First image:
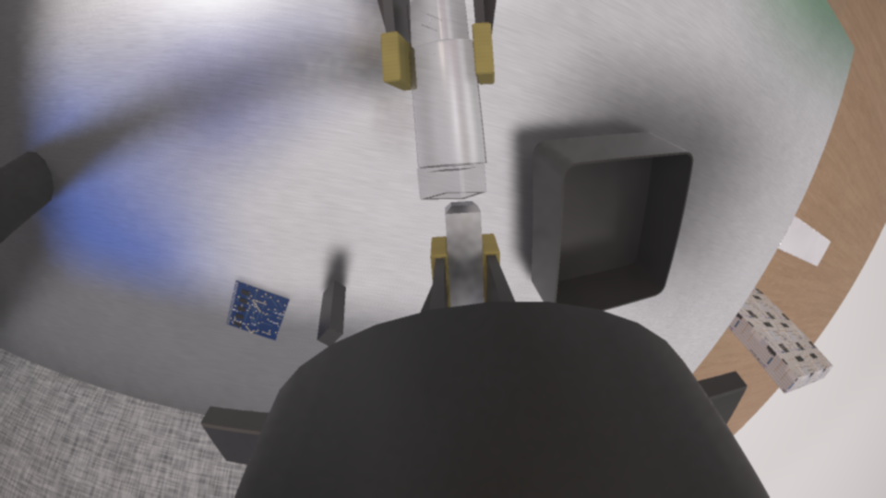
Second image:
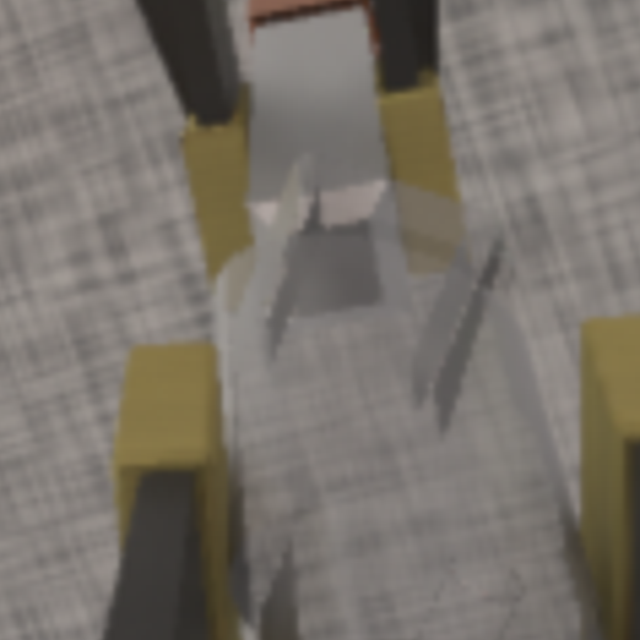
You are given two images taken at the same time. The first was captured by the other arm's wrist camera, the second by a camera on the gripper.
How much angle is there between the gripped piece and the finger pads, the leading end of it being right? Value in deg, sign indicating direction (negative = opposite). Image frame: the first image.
2
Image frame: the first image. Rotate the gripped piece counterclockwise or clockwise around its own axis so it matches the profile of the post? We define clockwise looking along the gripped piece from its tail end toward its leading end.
counterclockwise
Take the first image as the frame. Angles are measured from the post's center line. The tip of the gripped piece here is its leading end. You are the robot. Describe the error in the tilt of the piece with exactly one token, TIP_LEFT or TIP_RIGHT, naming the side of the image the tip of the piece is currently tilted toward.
TIP_RIGHT
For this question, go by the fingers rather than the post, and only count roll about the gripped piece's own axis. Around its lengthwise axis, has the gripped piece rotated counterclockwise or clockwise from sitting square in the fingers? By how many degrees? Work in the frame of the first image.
clockwise, 23 deg
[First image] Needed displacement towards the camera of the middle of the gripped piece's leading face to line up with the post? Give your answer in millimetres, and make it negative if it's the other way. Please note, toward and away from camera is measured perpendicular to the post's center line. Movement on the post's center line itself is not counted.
0
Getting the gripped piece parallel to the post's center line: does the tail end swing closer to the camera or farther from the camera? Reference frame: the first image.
closer
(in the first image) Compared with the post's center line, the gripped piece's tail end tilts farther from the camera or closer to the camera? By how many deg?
farther, 2 deg
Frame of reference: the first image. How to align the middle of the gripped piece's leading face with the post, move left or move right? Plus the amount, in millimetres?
right, 2 mm
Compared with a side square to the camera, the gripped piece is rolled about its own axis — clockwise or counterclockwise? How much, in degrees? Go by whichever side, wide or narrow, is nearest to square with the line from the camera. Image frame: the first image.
clockwise, 30 deg
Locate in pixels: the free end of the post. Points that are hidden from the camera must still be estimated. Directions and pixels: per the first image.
(461, 203)
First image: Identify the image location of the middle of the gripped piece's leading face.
(453, 195)
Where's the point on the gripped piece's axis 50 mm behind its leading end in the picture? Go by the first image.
(439, 37)
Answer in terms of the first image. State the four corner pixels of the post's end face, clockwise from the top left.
(450, 202), (471, 200), (473, 204), (451, 205)
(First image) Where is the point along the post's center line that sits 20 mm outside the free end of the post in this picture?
(458, 138)
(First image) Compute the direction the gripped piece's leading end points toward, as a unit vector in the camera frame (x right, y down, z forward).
[0.09, 0.96, 0.26]
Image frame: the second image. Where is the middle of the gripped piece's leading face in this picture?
(364, 278)
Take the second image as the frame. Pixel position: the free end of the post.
(332, 269)
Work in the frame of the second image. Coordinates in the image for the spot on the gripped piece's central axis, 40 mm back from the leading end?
(411, 552)
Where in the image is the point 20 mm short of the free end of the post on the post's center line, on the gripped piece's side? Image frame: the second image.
(339, 378)
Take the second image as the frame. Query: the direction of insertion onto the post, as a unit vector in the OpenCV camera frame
[-0.02, -0.40, 0.91]
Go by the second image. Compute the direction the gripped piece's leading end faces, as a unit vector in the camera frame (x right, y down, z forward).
[-0.05, -0.43, 0.90]
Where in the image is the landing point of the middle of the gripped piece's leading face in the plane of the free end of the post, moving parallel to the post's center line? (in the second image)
(363, 265)
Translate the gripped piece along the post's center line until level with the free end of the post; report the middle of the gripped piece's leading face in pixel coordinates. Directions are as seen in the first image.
(454, 203)
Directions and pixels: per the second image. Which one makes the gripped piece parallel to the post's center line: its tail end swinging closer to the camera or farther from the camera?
closer
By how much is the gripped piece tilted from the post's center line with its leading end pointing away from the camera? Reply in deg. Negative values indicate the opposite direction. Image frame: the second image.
-2
